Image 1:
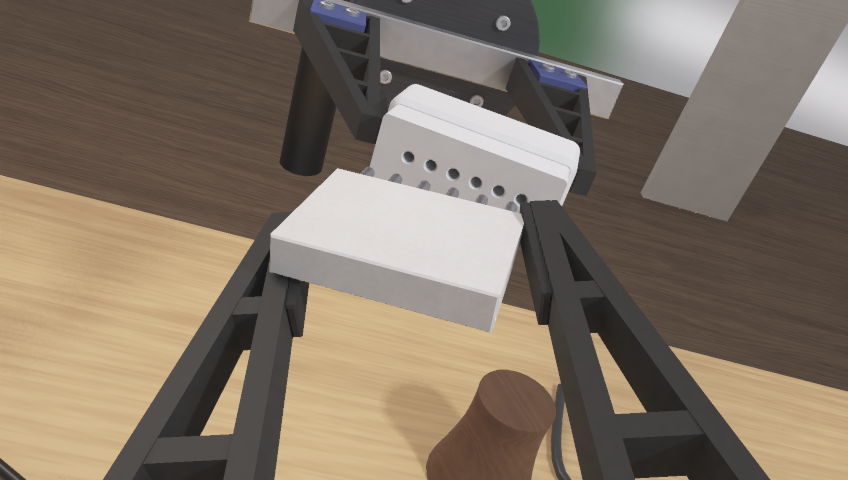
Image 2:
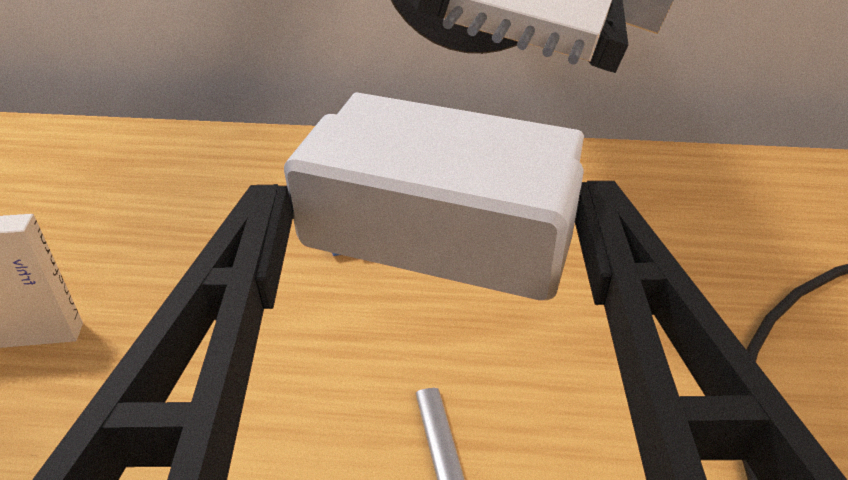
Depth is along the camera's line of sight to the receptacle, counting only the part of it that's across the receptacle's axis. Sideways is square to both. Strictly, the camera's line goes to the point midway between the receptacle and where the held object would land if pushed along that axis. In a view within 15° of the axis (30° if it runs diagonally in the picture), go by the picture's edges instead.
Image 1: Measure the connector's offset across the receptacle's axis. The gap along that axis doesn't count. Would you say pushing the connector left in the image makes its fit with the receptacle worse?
No
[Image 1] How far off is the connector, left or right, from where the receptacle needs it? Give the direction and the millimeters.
0.8 mm right
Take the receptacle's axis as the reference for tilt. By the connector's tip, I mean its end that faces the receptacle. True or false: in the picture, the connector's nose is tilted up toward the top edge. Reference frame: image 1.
True
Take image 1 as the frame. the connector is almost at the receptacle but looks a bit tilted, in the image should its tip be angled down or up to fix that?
its tip should be angled down.
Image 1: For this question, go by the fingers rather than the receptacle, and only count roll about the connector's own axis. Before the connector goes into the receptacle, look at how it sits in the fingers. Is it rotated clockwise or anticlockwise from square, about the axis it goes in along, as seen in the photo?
It's rotated clockwise from square.
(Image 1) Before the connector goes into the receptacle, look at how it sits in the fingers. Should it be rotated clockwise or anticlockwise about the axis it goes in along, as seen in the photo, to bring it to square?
It should be rotated anticlockwise.
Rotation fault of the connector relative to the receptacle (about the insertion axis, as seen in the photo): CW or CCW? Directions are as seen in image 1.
CCW
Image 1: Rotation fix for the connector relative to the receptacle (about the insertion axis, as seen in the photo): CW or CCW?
CW
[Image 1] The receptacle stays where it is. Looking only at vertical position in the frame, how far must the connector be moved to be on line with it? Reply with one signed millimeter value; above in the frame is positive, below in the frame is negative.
-7.4 mm
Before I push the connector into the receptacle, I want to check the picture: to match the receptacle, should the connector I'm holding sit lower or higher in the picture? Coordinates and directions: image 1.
lower
